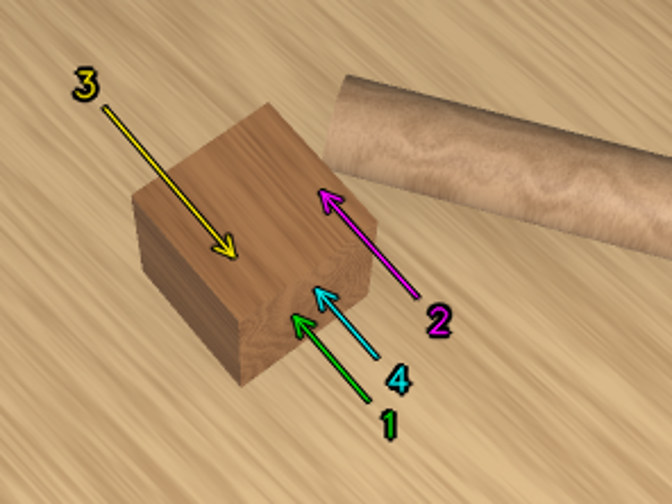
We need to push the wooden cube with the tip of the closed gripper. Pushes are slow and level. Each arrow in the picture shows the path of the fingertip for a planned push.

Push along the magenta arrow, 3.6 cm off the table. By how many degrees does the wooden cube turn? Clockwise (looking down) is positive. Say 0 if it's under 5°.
-30
